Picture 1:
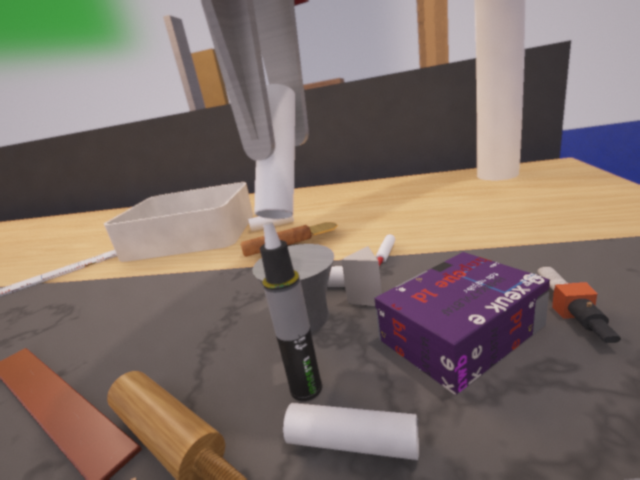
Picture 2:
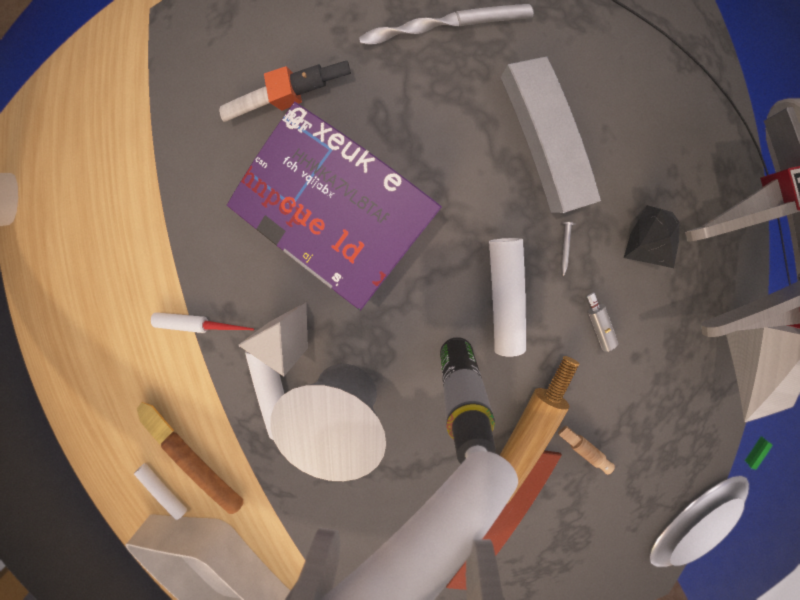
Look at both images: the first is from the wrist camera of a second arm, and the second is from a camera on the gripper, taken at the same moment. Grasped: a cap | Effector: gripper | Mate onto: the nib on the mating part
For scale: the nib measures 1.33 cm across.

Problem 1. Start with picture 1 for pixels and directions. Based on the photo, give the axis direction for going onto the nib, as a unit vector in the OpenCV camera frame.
[0.16, 0.91, 0.37]
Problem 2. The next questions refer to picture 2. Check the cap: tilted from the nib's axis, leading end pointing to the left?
no
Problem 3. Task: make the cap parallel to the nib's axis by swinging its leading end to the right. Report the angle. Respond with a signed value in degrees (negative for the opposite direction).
-34
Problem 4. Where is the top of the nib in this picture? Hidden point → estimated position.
(480,476)
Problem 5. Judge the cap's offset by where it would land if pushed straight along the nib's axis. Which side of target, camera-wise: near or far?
Near.
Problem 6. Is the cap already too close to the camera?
Yes
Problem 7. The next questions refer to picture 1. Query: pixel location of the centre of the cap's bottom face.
(274,214)
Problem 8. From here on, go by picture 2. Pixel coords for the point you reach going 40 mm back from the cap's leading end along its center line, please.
(394,586)
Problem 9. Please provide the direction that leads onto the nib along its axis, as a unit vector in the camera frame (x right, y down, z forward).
[0.07, -0.24, 0.97]
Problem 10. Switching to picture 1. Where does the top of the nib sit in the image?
(268,223)
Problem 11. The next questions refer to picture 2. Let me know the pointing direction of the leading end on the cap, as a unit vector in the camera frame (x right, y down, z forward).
[0.62, -0.25, 0.74]
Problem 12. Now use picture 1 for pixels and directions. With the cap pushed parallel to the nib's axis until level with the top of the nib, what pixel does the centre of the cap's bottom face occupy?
(276,224)
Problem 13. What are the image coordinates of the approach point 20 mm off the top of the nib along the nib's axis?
(257,176)
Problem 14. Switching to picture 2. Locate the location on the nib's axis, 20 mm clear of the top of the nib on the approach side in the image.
(489,530)
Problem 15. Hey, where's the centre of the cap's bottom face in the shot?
(491,474)
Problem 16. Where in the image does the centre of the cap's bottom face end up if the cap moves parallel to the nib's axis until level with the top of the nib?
(488,463)
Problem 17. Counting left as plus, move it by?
3.0 mm
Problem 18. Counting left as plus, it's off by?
-3.0 mm
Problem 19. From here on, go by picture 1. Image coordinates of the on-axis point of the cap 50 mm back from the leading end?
(277,103)
